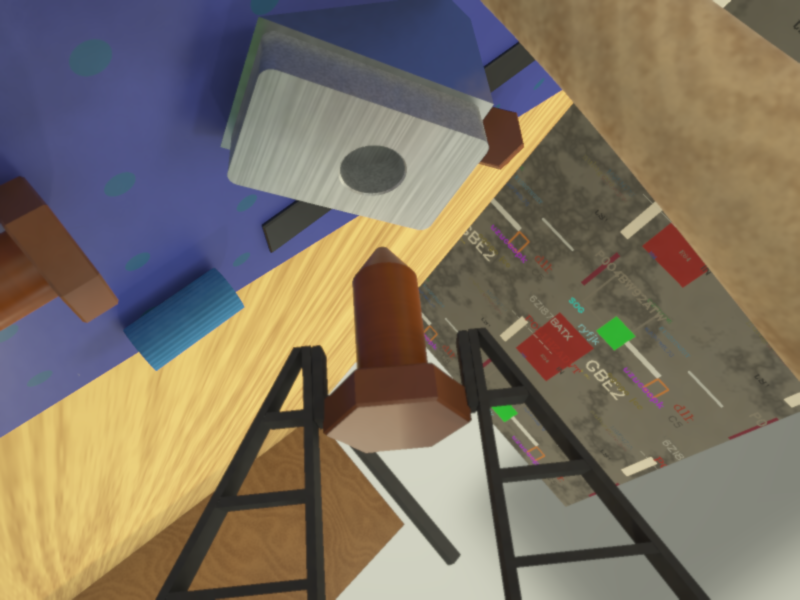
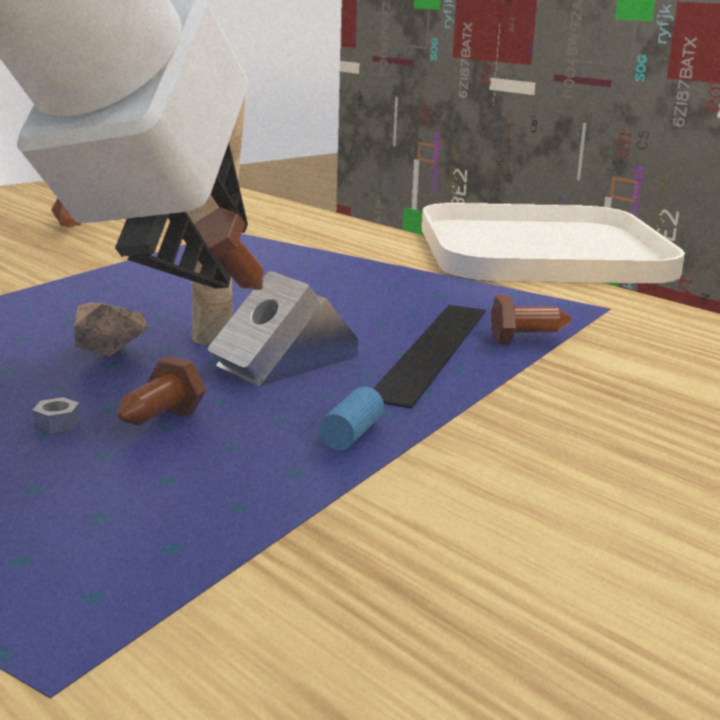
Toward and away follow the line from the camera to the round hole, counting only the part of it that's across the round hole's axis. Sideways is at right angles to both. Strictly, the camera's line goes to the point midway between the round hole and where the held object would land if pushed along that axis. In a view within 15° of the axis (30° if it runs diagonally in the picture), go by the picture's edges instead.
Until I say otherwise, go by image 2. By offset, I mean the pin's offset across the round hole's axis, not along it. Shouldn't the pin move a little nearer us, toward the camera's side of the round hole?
No
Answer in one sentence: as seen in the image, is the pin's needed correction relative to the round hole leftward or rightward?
Its needed correction is leftward.
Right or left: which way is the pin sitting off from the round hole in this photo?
right
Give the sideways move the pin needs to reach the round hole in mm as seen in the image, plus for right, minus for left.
-6 mm
